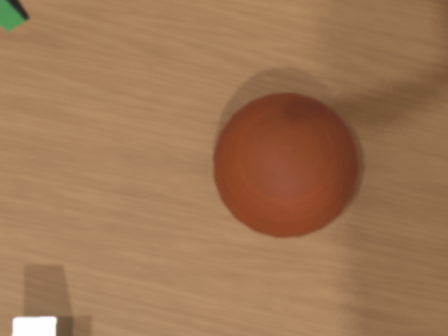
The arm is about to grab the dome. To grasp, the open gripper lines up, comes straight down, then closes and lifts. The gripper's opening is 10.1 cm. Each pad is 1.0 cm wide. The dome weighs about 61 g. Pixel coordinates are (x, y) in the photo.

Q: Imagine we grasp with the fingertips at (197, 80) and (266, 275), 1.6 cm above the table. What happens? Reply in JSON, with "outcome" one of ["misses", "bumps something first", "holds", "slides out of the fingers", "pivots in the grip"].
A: {"outcome": "slides out of the fingers"}
